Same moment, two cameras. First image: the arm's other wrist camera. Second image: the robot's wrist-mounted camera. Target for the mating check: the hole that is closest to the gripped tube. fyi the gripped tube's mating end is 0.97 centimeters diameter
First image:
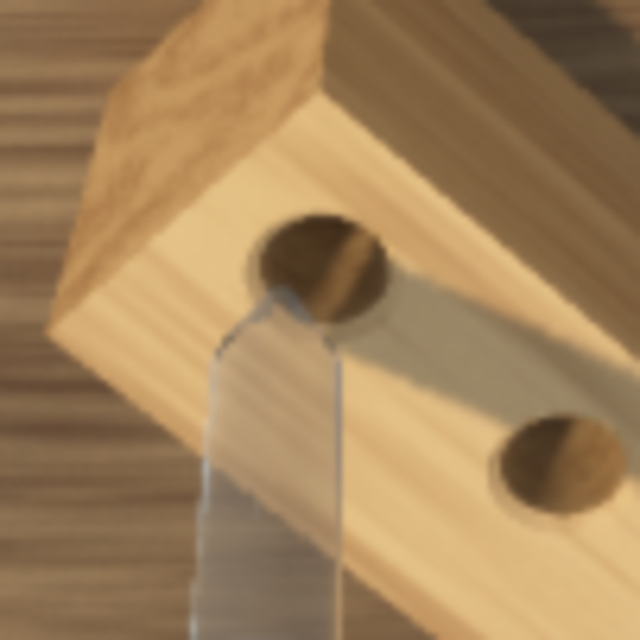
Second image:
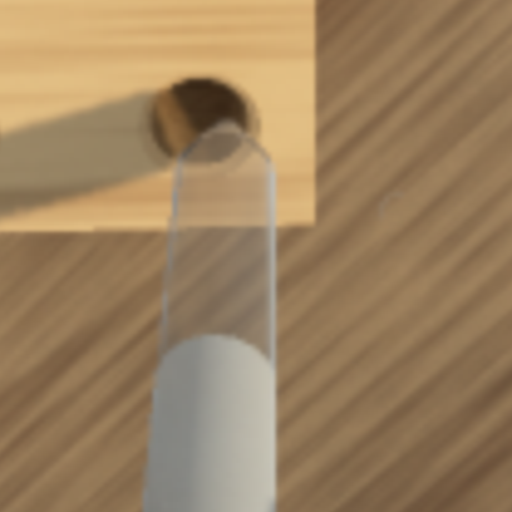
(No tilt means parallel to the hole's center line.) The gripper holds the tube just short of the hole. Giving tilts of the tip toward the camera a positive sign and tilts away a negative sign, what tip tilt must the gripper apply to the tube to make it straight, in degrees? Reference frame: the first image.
-2°

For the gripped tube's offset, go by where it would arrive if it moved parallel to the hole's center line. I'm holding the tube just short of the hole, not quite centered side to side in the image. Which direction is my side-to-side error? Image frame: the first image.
Leftward.

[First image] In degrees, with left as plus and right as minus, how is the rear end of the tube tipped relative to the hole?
-3°

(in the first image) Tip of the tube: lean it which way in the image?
Right
